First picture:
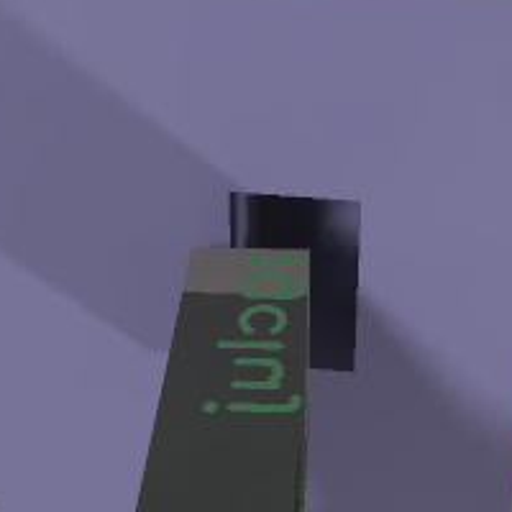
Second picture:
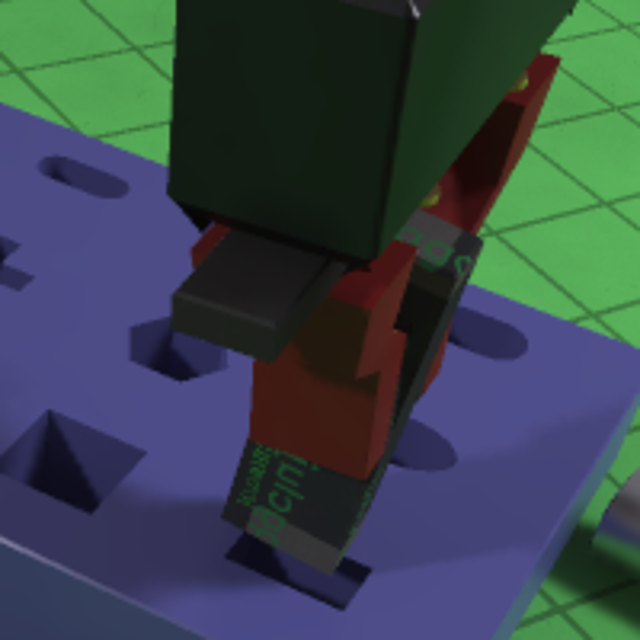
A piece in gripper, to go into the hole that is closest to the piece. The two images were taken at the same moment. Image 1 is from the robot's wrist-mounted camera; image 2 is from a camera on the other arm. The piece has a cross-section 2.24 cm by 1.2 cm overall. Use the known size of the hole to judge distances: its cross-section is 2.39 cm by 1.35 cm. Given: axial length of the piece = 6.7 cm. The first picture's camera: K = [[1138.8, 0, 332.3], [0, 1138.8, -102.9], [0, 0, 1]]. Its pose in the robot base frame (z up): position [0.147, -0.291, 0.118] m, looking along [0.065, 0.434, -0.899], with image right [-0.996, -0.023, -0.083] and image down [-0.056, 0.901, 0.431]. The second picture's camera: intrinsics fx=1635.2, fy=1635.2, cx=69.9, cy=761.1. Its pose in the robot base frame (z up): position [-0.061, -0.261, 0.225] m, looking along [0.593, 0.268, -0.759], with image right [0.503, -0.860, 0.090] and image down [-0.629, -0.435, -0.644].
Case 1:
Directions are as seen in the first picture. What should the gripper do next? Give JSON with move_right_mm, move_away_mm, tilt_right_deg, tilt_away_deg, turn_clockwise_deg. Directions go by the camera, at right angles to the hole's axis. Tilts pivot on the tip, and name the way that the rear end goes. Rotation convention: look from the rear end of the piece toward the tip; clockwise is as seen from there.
{"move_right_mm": 3.5, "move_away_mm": -5.0, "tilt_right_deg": -3, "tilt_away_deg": 6, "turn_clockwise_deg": 1}
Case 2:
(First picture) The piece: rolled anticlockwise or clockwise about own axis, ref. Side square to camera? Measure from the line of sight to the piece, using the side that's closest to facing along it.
anticlockwise
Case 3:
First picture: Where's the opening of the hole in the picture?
(294, 285)
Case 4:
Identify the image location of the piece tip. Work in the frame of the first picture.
(252, 332)
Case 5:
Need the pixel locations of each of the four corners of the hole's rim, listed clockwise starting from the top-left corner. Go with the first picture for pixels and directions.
(228, 191), (361, 201), (354, 372), (232, 362)
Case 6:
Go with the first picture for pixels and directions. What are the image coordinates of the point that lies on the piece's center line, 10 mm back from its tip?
(243, 404)
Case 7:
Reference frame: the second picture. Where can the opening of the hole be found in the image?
(298, 563)
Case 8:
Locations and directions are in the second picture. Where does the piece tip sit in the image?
(288, 530)
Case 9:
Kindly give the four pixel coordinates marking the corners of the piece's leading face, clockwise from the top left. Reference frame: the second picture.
(250, 487), (350, 539), (327, 574), (225, 520)
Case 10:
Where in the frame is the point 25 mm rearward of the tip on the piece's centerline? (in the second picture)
(326, 430)
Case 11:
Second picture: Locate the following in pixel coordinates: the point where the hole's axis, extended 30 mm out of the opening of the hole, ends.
(333, 430)
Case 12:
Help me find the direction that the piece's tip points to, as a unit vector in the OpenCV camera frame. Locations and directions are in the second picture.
[-0.15, 0.56, 0.82]
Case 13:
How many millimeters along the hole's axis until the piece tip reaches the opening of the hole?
2.6 mm
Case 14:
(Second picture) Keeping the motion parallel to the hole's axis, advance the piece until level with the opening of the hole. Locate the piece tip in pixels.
(285, 540)
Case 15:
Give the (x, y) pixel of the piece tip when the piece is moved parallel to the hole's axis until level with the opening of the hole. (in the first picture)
(256, 314)
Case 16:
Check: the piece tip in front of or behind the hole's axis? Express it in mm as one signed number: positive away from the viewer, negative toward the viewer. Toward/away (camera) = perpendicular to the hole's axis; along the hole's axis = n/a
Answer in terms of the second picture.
5.1
